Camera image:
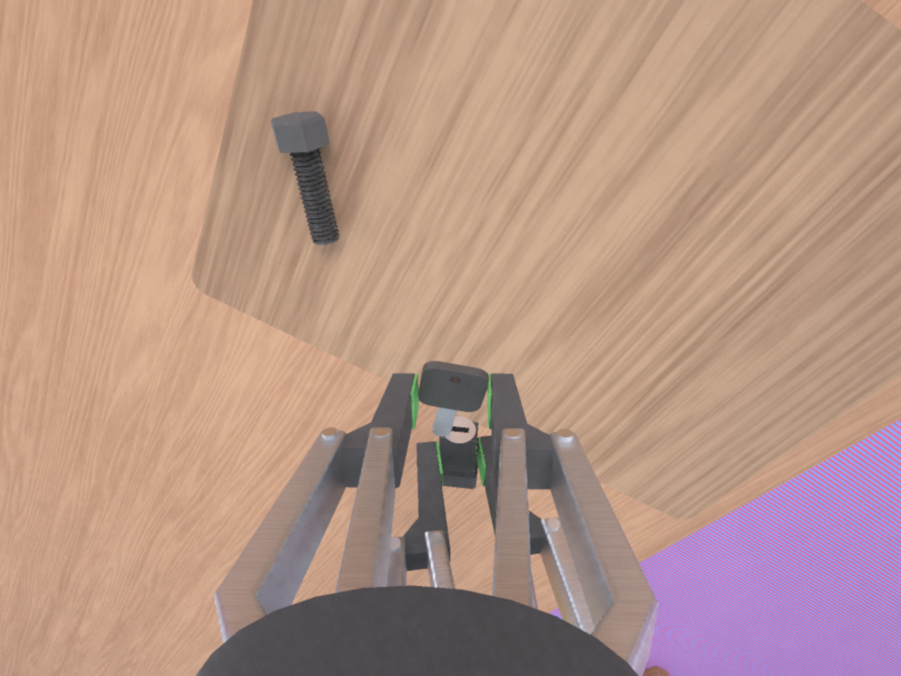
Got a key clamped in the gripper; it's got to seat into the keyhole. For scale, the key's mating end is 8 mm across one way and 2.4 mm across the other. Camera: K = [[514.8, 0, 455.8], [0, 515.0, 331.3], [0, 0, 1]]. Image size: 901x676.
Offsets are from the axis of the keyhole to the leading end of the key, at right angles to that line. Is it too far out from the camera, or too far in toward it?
Too far in toward the camera, 2.8 mm.
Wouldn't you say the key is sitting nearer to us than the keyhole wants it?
Yes
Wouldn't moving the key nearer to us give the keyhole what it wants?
No
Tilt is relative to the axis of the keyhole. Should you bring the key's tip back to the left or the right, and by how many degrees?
The right, 8°
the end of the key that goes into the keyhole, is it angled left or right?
left
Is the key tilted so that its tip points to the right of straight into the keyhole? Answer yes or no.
no
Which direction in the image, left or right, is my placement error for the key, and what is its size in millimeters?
Left, 8.0 mm
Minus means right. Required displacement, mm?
-8.0 mm
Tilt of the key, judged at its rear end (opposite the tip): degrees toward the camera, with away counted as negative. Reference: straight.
8°
